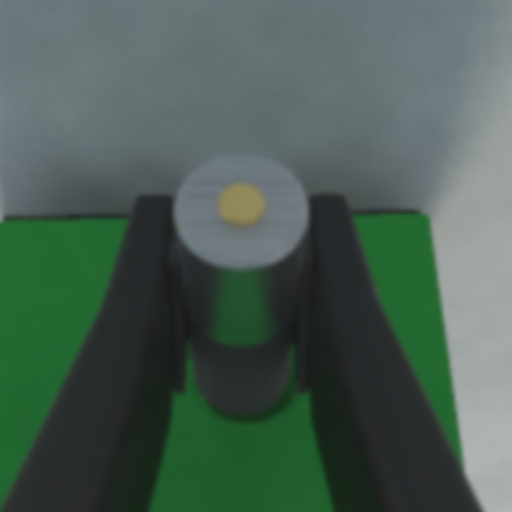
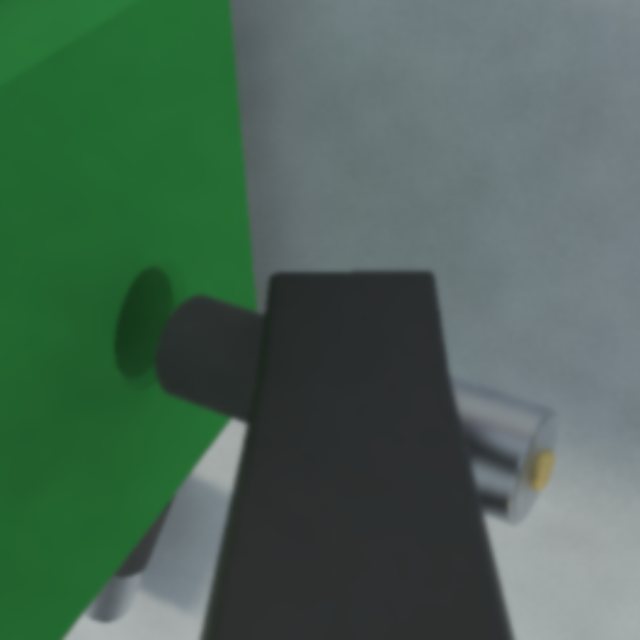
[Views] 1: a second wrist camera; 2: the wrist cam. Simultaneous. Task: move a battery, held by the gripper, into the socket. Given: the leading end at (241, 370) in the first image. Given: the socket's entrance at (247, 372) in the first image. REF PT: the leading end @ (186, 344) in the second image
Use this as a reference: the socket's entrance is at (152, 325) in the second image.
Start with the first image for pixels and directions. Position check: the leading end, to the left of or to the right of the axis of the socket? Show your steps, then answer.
Leading end at (241, 370), socket at (247, 372)
Gap along the axis ≈ 7.6 mm
Pushed straight in, it lands at (241, 392)
Its miss has a component of 6.8 px to the left
Scale that way ≈ 6.42 px/mm
Offset = 6.8 / 6.42 = 1.1 mm
Answer: Left
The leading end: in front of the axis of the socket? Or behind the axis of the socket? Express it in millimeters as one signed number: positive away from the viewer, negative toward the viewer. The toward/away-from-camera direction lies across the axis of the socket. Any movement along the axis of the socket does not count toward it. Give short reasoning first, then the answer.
The first image: leading end at (241, 370), socket at (247, 372)
The second image: leading end at (186, 344), socket at (152, 325)
Let g be the gap along the axis, d the offset away from the first image's camera, and s the offset to the right in the first image
s ≈ -1.1 mm
In the first image it looks 0.3 mm out along the axis: 0.46 g + 0.89 d + 0.01 s = 0.3
In the second image it looks 5.0 mm out along the axis: 0.87 g + 0.38 d + 0.31 s = 5.0
Solving: g = 7.7 mm, d = -3.6 mm
Answer: -3.6
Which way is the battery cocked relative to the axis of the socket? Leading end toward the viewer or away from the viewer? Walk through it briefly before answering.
If it were straight, the battery would be seen about 27° from end-on
It's seen about 20° from end-on
Its tail end leans 27 - 20 = 7° toward the viewer, so its leading end points away from the viewer
Answer: Away
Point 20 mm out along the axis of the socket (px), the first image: (248, 307)
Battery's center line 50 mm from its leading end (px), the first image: (241, 207)
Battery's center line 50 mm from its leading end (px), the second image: (536, 468)
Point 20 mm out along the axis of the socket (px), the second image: (281, 356)
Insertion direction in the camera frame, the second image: [-0.92, -0.22, 0.33]
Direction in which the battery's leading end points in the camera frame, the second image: [-0.86, -0.29, 0.42]
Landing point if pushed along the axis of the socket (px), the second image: (138, 332)
